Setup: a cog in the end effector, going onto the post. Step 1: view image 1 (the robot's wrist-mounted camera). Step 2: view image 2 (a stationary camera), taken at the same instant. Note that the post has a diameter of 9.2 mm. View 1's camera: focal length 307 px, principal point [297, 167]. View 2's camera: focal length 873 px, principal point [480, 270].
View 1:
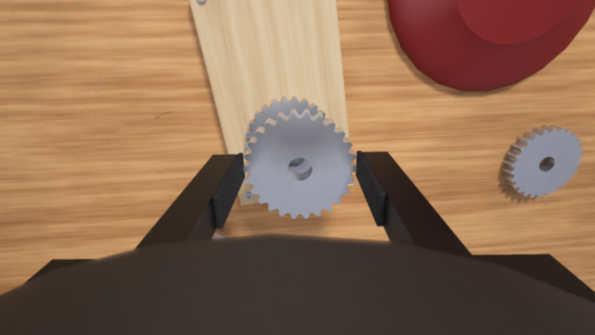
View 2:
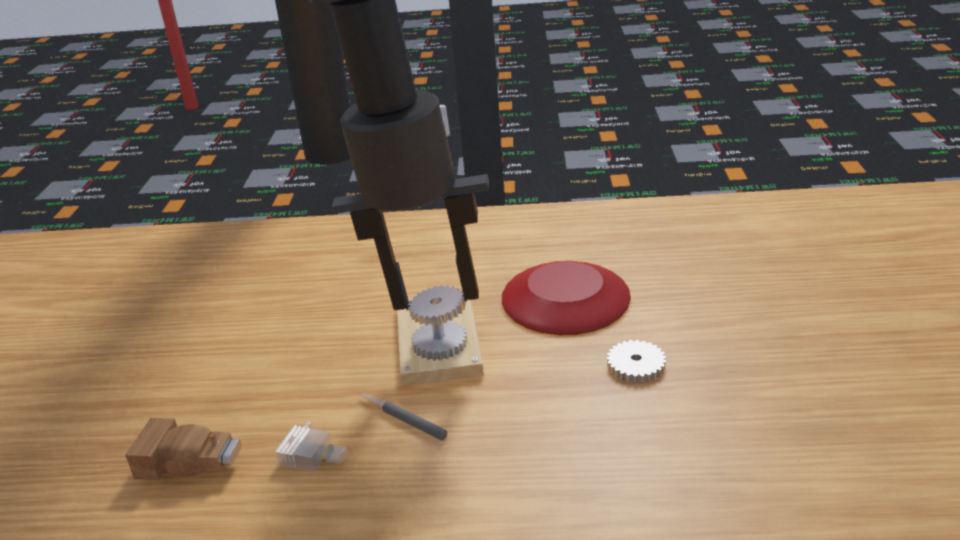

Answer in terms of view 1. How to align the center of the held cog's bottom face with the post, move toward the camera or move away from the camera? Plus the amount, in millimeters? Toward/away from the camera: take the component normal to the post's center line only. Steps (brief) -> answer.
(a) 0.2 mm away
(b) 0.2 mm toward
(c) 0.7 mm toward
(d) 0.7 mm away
View 1: leading end at [300, 162], post at [293, 156]
View 2: leading end at [438, 309], post at [436, 316]
Let g be the gap along the axis, d the offset away from view 1's camera, and s the offset to the right in view 1
s ≈ 1.9 mm
In view 1 it looks 2.9 mm out along the axis: 0.34 g + 0.94 d - 0.02 s = 2.9
In view 2 it looks 5.2 mm out along the axis: 0.83 g - 0.55 d + 0.05 s = 5.2
Solving: g = 6.6 mm, d = 0.7 mm
Answer: c
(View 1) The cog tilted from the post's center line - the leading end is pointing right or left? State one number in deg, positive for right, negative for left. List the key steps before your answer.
Leading end at [300, 162]
10 mm back along its center line: [299, 171]
If it were straight, that would be at [302, 171]
The difference has a component of 2.7 px left
At about 2.67 px/mm, that's 2.7 / 2.67 = 1.0 mm
Its back end leans asin(1.0 / 10) = 6° that way, so its leading end points right
Answer: +6
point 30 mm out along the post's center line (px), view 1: [301, 186]
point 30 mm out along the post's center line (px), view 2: [432, 283]
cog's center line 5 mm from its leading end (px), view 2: [436, 303]
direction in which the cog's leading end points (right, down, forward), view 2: [0.18, 0.84, 0.51]
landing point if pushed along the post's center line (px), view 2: [438, 316]
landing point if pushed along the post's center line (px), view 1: [298, 157]
